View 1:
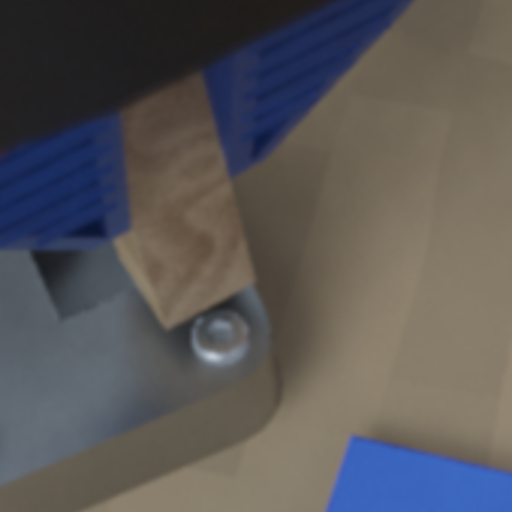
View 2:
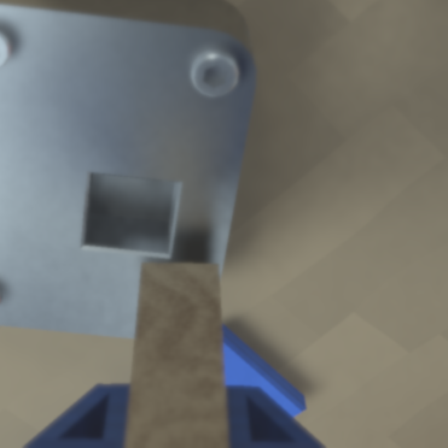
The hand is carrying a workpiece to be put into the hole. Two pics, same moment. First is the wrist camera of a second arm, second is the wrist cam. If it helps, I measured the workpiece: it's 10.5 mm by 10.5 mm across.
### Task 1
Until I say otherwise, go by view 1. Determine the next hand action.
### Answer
Twist the workpiece 6 deg clockwise, as seen from its rear end. Shift the workpiece 9.0 mm left and 8.1 mm away from the camera. Then slide it straight in.
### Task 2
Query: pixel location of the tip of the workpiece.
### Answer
(187, 269)
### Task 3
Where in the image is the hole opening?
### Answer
(91, 252)
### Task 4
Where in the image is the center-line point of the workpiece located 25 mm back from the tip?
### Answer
(144, 131)
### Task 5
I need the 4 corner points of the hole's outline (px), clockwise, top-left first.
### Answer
(20, 230), (123, 189), (164, 274), (58, 317)
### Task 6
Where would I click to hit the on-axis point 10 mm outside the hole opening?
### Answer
(74, 203)
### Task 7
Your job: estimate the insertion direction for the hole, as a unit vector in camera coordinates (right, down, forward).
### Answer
[-0.01, 0.47, 0.88]
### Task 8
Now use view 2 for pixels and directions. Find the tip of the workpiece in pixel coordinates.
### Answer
(179, 294)
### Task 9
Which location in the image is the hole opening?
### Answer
(130, 216)
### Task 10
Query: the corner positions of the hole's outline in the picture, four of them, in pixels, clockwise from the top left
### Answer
(90, 174), (178, 184), (168, 255), (83, 247)
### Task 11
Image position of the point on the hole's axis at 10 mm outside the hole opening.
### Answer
(125, 261)
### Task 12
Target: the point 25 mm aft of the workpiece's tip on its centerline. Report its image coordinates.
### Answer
(177, 436)
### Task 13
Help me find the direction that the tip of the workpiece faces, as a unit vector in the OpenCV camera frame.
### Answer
[0.01, -0.40, 0.92]
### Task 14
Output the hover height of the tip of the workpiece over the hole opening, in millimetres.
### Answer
4.3 mm
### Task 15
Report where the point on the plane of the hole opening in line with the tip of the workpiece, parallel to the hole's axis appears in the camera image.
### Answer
(179, 274)
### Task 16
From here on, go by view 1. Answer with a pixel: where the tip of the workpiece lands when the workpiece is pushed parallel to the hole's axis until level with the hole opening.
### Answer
(193, 290)
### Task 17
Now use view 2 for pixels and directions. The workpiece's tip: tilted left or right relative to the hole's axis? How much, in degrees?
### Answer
Right, 1 deg
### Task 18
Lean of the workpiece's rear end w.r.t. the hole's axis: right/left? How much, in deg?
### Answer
Left, 1 deg
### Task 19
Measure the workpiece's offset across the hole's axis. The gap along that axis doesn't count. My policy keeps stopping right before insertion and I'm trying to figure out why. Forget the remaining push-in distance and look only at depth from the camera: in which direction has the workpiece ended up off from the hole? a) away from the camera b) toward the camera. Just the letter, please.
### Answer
a
